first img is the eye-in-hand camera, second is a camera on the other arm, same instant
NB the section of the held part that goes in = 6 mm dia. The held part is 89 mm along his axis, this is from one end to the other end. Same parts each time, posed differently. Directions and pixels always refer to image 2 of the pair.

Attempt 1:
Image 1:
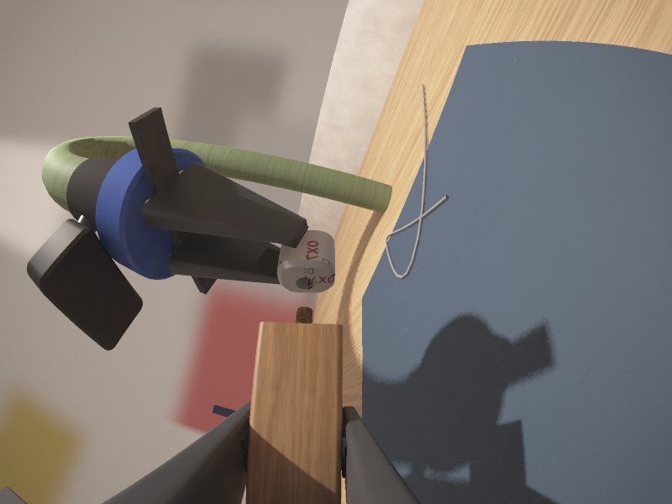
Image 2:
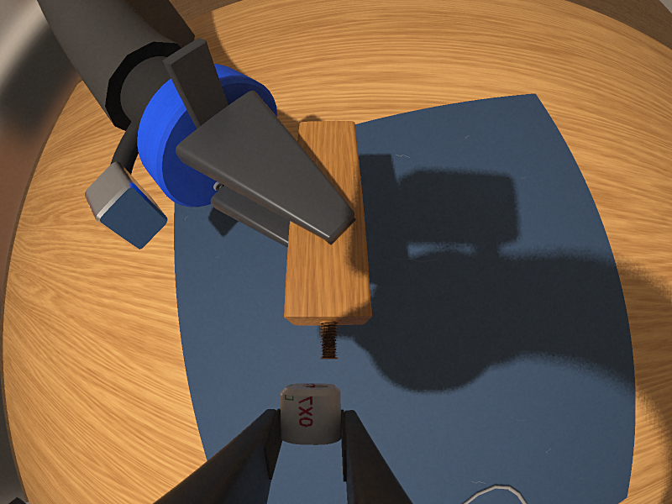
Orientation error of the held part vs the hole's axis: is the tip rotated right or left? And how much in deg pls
0 deg
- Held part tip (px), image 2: [329, 359]
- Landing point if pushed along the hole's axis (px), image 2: [329, 386]
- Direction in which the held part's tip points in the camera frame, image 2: [0.02, 0.94, -0.34]

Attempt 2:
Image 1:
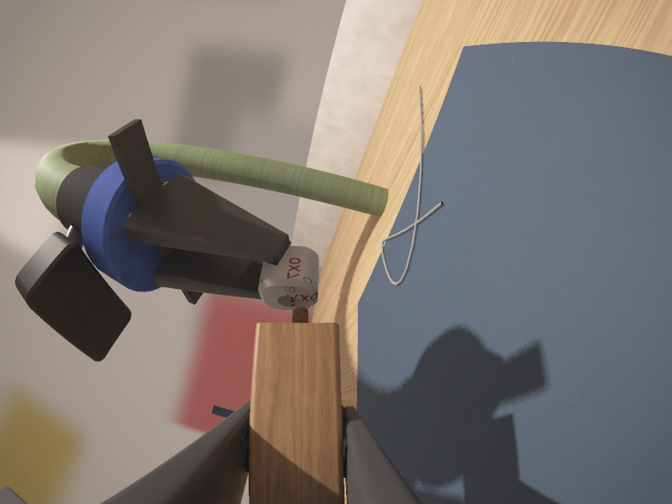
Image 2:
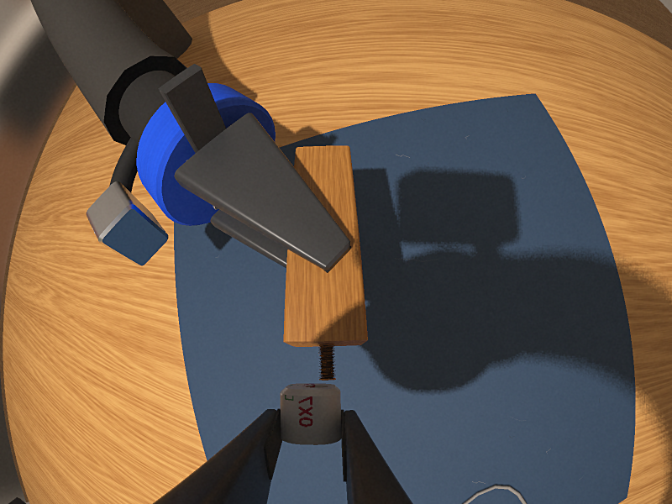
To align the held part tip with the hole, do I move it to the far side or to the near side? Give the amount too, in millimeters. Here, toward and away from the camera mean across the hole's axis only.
4.4 mm to the near side
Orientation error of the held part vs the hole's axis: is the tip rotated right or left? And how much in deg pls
1 deg right
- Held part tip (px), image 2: [327, 379]
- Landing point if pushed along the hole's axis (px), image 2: [327, 384]
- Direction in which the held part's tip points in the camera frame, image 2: [0.03, 0.93, -0.38]

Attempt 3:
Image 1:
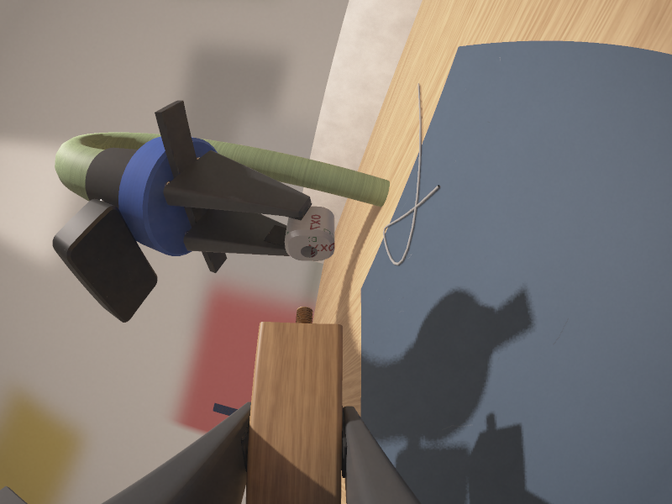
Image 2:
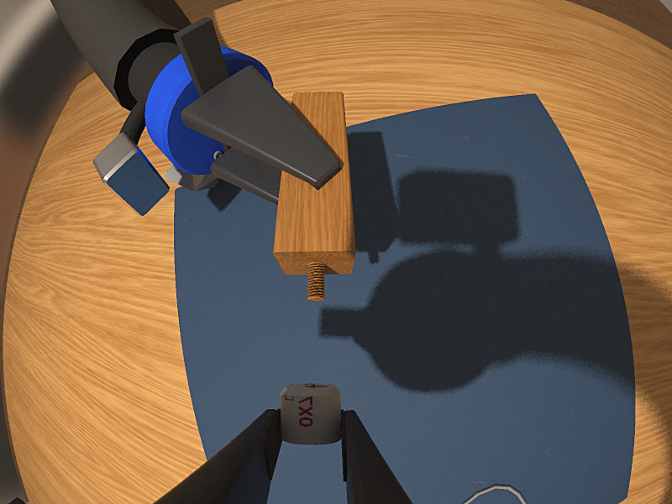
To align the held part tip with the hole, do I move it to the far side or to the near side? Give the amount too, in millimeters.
0.0 mm
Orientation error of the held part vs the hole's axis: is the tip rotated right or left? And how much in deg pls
0 deg
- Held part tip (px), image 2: [316, 299]
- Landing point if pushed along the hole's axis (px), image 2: [316, 386]
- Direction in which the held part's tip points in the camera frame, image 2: [0.02, 0.94, -0.34]

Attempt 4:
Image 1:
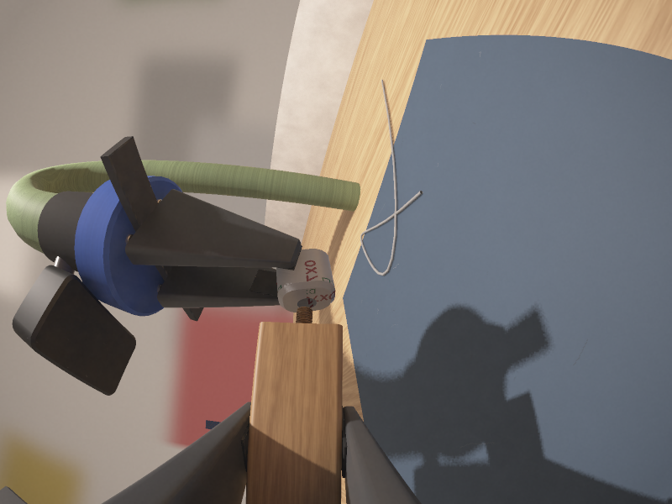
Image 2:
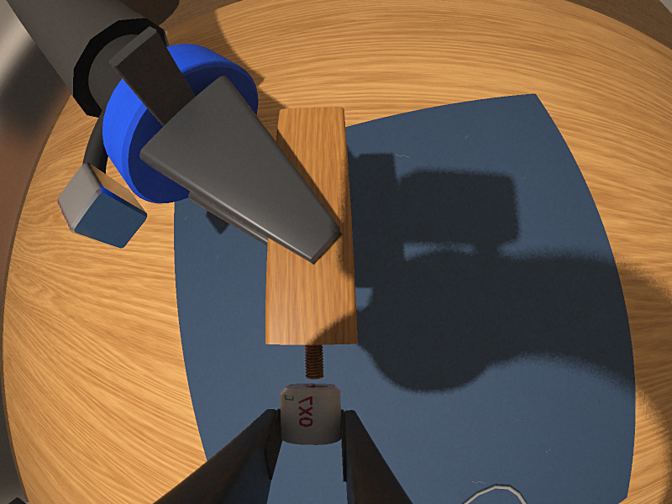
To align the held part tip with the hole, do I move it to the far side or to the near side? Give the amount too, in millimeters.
1.1 mm to the far side
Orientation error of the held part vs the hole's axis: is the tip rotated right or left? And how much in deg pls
1 deg right
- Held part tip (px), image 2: [314, 377]
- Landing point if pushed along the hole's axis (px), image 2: [314, 386]
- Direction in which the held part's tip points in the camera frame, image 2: [0.02, 0.98, -0.18]

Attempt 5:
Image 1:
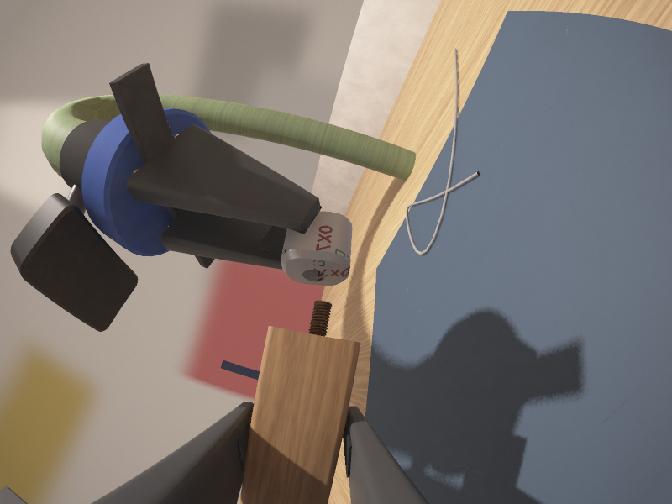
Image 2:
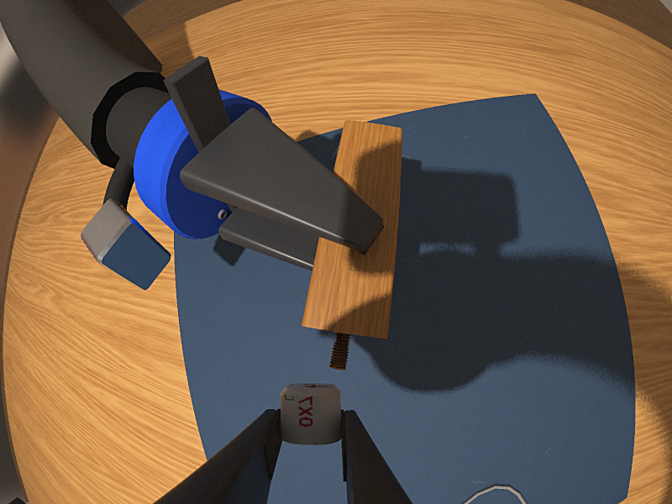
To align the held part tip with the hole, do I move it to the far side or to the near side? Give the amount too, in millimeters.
3.2 mm to the near side
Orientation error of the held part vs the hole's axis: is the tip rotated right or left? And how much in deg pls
10 deg left
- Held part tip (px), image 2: [337, 368]
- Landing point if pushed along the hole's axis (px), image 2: [337, 385]
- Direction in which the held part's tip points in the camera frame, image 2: [-0.16, 0.95, -0.25]
